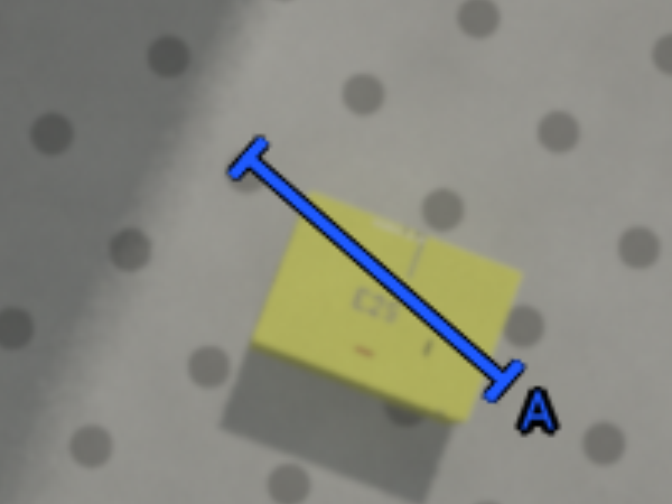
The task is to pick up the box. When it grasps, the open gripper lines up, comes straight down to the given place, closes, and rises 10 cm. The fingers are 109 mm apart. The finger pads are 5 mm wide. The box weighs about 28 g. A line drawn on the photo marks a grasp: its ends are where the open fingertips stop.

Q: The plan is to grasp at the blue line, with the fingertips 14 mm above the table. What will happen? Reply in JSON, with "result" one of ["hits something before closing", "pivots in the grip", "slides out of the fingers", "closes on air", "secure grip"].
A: {"result": "secure grip"}
